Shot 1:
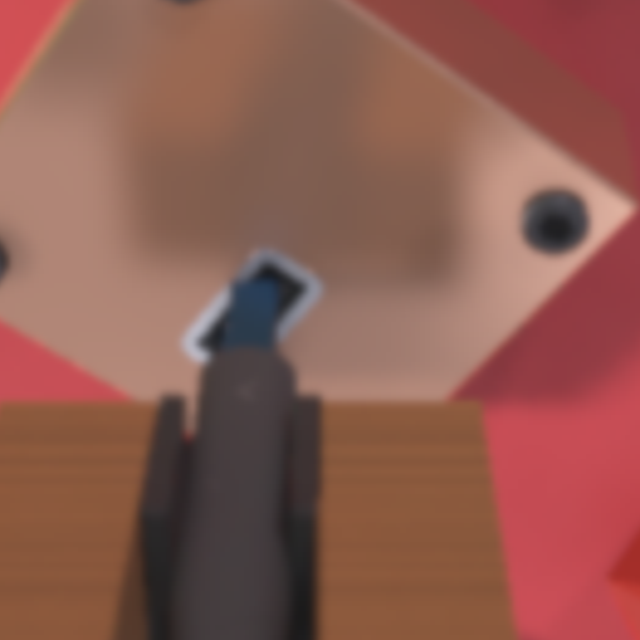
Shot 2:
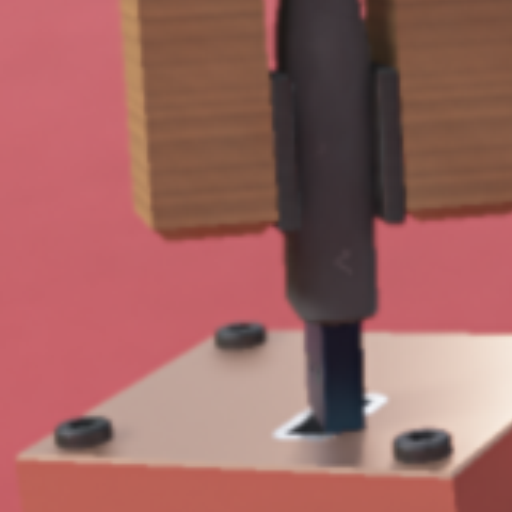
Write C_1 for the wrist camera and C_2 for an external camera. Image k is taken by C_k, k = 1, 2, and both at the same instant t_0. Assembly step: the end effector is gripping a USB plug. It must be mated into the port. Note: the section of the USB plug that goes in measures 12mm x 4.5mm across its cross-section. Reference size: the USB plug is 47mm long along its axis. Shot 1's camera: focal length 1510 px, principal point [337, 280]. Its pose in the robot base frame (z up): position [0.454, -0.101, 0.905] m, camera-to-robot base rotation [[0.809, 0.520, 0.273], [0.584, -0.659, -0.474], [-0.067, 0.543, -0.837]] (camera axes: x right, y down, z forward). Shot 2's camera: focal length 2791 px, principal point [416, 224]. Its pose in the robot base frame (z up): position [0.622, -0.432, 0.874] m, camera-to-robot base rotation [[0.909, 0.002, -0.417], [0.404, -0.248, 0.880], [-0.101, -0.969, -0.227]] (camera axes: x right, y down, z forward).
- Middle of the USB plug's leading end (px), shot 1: [255, 331]
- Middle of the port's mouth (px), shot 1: [251, 316]
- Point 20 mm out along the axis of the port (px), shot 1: [224, 448]
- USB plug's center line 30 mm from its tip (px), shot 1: [238, 547]
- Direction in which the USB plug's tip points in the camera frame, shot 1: [0.00, -0.55, 0.84]
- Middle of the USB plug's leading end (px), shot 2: [336, 417]
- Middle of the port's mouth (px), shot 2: [330, 417]
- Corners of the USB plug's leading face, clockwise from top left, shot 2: [306, 404], [347, 400], [367, 431], [325, 435]
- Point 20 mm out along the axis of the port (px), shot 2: [310, 237]
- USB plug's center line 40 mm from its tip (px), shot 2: [320, 47]
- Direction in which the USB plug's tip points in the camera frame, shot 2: [0.04, 0.98, 0.22]
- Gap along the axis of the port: 0 mm
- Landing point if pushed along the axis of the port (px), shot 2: [337, 420]
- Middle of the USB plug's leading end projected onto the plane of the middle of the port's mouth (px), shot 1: [256, 329]

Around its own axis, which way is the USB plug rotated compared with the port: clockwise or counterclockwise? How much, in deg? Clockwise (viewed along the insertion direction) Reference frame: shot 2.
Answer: Counterclockwise, 36°

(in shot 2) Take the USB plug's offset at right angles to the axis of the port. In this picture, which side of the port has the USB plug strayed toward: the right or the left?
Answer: It has strayed toward the right.

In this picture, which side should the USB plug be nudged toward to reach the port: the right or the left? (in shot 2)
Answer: It should be nudged toward the left.

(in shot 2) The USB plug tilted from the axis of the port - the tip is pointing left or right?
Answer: Left

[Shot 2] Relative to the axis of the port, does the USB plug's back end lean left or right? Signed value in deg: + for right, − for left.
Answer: +4
